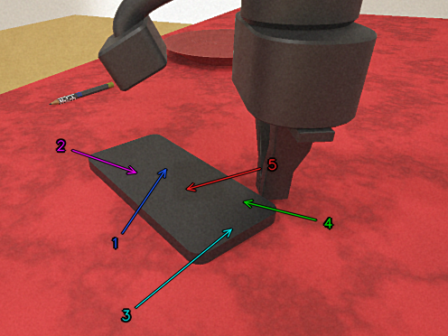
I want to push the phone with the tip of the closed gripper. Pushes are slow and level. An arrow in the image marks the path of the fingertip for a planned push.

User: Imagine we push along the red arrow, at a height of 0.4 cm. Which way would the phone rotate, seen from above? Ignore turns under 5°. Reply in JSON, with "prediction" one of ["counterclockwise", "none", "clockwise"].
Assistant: {"prediction": "clockwise"}
